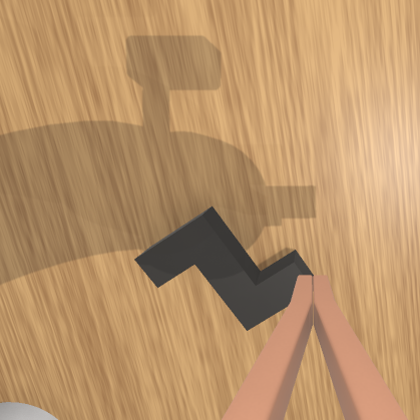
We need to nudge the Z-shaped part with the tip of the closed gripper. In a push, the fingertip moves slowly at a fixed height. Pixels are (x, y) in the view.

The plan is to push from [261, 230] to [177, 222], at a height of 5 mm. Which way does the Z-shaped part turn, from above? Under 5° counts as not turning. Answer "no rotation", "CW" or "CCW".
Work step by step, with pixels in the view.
In the view, it goes mostly left.
The center of mass is at [229, 267].
The push's line passes above the center of mass.
Pushing left, above the center of mass, turns it counterclockwise.
Answer: CCW
